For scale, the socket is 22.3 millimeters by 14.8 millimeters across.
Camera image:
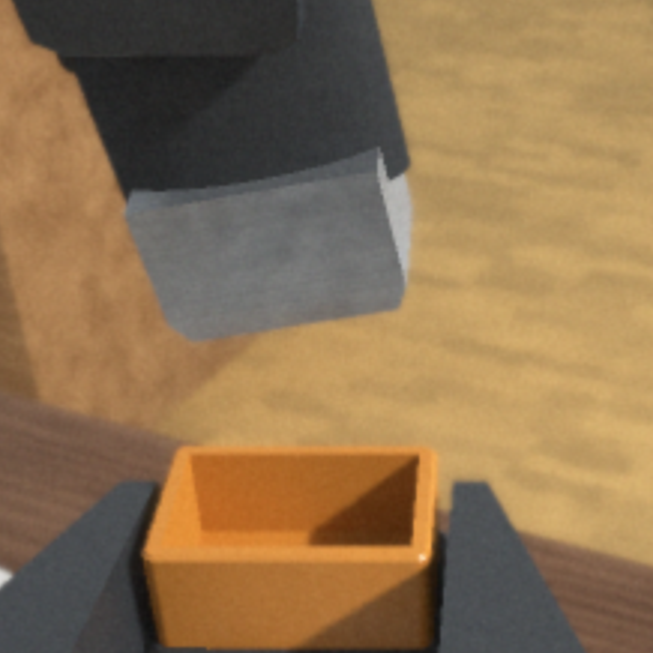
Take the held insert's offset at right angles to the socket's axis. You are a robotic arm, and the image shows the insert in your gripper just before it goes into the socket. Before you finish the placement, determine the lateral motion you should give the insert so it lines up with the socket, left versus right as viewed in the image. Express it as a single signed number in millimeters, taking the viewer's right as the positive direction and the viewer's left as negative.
-2.3 mm
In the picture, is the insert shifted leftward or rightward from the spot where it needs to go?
It's shifted rightward.
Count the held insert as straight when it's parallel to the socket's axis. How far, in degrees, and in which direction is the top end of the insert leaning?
11° to the left
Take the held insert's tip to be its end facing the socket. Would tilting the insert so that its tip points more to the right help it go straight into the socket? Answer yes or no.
no
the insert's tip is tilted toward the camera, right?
no
